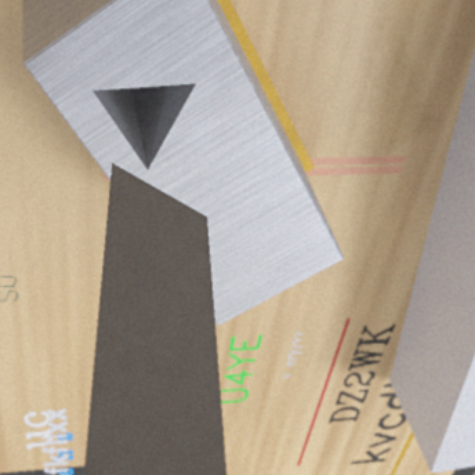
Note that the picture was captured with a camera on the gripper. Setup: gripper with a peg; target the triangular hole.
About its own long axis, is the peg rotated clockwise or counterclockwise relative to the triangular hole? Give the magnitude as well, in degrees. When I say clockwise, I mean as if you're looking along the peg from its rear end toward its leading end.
Clockwise, 33°
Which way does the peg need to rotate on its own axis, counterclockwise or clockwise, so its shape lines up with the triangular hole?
Counterclockwise
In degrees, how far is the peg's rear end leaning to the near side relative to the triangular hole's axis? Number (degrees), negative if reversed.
3
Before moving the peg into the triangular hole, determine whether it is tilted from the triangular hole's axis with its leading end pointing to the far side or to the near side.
Far side
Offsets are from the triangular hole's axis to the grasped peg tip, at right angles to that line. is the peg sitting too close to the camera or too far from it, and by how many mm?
too far from the camera, 1.4 mm
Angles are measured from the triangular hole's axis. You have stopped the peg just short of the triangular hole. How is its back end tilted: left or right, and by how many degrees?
Left, 6°
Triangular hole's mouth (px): (145, 116)
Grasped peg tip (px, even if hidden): (144, 213)
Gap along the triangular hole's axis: 21.3 mm
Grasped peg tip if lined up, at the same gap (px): (163, 198)
